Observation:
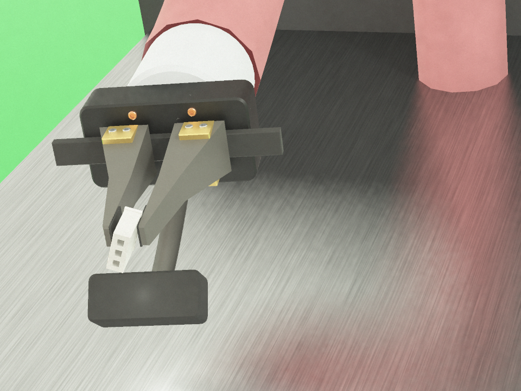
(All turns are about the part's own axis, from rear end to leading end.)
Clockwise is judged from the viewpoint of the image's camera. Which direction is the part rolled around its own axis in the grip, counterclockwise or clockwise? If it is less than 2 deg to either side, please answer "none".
Clockwise
